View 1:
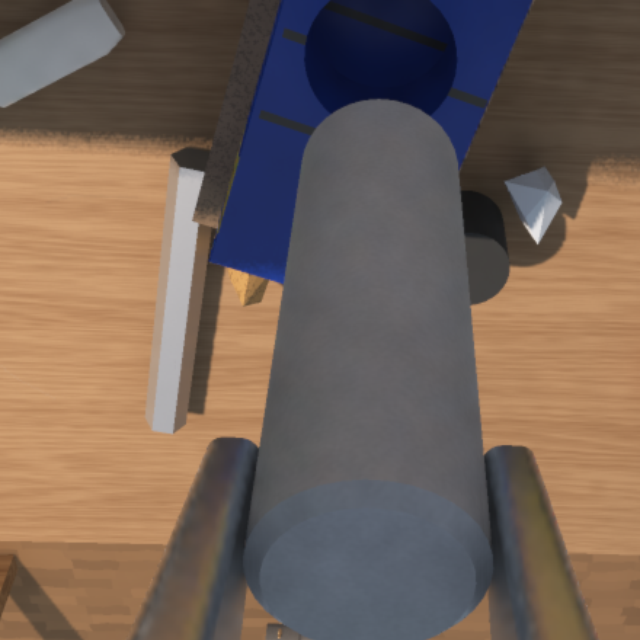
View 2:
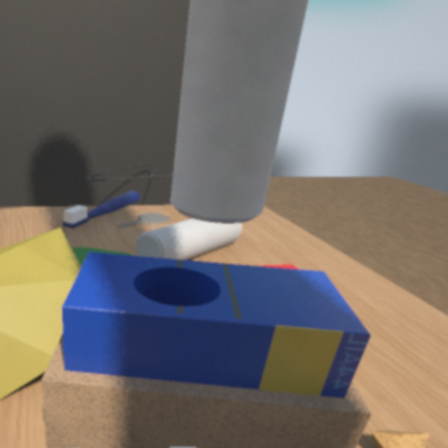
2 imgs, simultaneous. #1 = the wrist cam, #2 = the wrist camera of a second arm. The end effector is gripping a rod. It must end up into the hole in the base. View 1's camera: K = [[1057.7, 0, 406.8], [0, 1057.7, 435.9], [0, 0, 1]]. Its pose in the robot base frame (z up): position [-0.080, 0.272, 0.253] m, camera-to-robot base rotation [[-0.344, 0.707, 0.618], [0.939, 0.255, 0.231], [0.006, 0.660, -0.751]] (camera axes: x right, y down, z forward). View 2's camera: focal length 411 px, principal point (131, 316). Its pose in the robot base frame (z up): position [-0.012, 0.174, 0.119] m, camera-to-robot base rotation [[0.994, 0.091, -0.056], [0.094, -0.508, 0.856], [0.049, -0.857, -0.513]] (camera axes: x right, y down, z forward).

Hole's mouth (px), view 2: (176, 285)
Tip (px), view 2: (215, 211)
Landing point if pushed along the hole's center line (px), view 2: (204, 282)
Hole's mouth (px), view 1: (380, 61)
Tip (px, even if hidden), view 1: (380, 169)
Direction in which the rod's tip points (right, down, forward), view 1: [-0.01, -0.66, 0.75]
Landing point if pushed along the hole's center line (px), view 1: (381, 110)
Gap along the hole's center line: 24 mm
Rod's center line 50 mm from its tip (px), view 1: (375, 338)
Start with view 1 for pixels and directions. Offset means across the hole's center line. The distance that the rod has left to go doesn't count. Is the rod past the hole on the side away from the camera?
Yes
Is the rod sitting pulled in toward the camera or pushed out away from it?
Pushed out away from the camera, 10 mm.
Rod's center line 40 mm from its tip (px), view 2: (239, 53)
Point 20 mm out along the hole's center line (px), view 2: (183, 225)
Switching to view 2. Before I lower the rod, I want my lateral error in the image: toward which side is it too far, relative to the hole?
The right.
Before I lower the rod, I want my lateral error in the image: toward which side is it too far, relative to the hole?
The right.
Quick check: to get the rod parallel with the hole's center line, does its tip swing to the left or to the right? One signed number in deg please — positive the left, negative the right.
0.0
